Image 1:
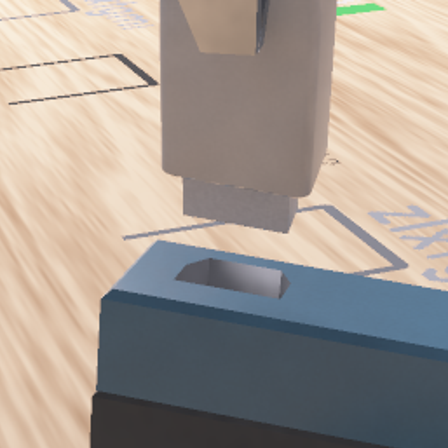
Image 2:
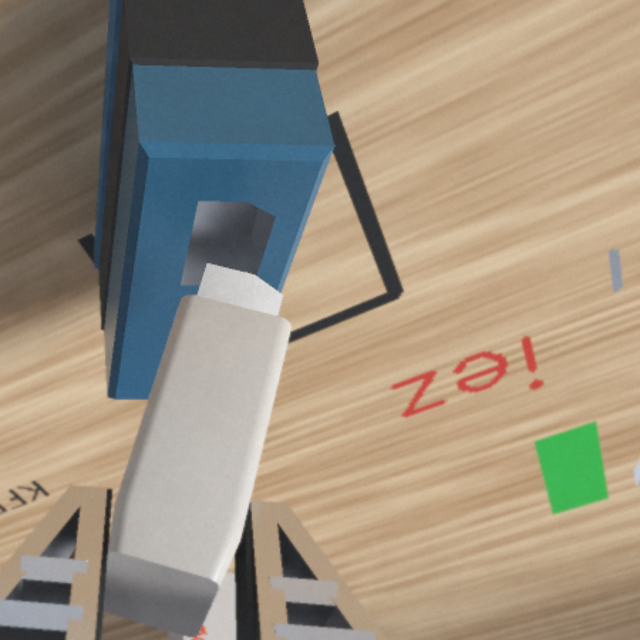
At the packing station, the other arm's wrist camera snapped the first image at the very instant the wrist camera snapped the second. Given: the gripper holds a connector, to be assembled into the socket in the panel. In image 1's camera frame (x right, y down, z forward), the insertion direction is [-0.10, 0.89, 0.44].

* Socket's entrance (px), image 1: (236, 276)
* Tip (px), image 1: (243, 204)
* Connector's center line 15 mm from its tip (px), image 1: (246, 129)
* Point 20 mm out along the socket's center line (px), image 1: (245, 163)
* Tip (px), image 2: (236, 311)
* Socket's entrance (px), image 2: (227, 246)
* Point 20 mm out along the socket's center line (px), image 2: (242, 347)
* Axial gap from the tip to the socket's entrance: 13.0 mm
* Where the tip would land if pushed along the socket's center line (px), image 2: (227, 247)
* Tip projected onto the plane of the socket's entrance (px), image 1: (237, 276)
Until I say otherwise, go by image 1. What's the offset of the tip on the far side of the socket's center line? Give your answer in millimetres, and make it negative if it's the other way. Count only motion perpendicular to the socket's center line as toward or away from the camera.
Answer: -0.1
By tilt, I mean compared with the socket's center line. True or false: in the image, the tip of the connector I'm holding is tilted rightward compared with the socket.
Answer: True
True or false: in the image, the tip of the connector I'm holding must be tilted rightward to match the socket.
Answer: False
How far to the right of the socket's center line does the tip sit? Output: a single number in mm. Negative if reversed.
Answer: 0.2
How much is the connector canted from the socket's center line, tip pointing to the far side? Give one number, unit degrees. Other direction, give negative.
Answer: 18
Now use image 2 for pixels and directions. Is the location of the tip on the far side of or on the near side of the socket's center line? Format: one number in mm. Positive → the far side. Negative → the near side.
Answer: 0.2
